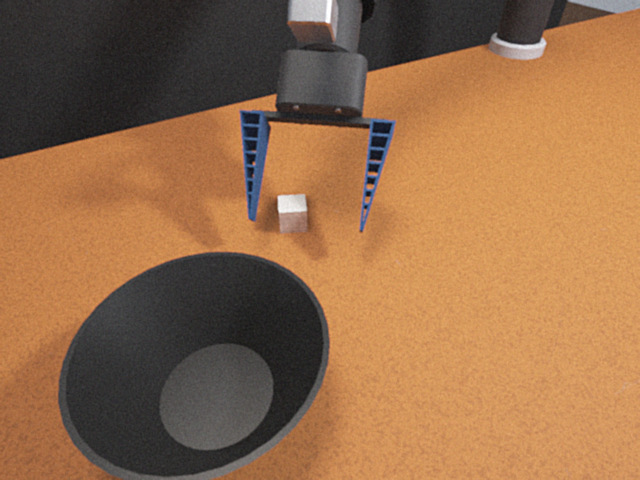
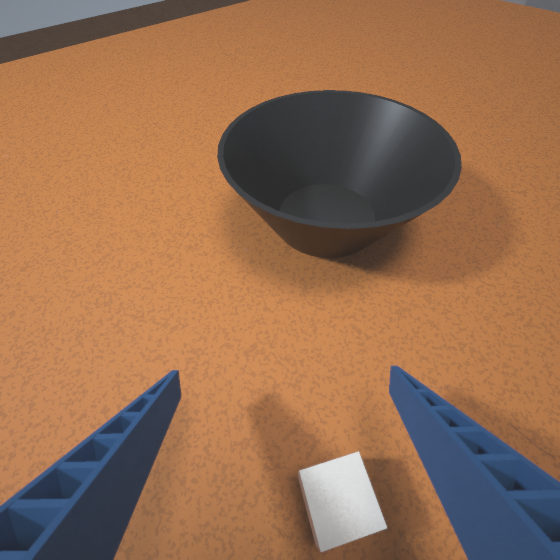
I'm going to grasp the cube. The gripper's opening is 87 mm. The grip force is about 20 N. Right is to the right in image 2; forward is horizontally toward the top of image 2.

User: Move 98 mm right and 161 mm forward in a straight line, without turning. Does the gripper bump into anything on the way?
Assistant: Yes
